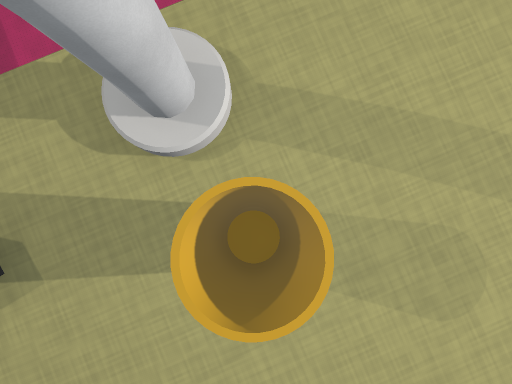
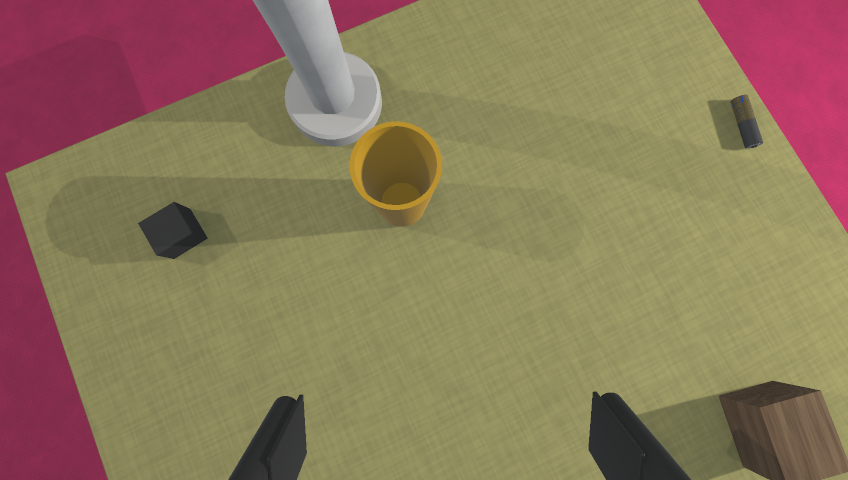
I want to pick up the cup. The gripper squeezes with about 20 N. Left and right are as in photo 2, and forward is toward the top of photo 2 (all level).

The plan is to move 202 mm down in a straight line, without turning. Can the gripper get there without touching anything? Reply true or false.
true
